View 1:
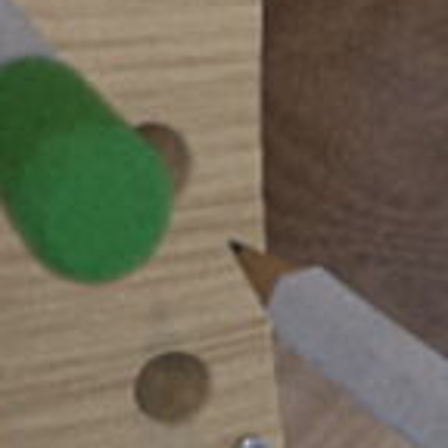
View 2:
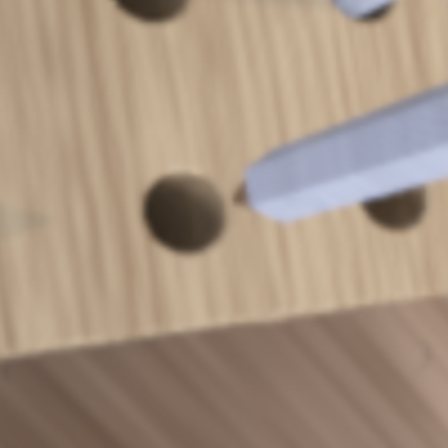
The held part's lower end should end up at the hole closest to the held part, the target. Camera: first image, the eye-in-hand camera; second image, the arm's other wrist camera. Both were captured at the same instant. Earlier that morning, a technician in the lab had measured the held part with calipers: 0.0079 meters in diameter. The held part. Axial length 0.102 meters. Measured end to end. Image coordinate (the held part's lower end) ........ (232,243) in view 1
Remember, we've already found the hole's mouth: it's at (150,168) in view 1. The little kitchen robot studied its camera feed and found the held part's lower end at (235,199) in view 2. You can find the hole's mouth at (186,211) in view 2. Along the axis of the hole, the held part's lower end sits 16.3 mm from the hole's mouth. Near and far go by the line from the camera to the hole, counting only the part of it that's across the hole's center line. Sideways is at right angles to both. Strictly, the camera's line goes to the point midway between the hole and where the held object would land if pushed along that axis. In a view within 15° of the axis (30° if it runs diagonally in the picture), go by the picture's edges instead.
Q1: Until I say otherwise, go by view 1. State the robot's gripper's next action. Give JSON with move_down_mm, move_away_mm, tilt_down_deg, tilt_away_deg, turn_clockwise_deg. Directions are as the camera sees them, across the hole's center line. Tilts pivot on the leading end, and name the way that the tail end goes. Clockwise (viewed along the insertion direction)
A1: {"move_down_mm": 0.3, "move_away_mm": -0.7, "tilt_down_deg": 0, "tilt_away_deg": 0, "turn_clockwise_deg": 0}
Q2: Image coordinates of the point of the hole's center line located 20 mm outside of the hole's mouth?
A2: (245,260)
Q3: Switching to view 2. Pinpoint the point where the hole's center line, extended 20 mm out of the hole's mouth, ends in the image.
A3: (250,189)
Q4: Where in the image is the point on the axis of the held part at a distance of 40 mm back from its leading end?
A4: (401,144)
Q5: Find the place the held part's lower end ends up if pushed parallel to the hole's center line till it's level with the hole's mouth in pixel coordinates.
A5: (184,217)
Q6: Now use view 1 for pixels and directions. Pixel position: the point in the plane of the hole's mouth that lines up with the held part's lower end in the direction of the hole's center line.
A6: (156,170)
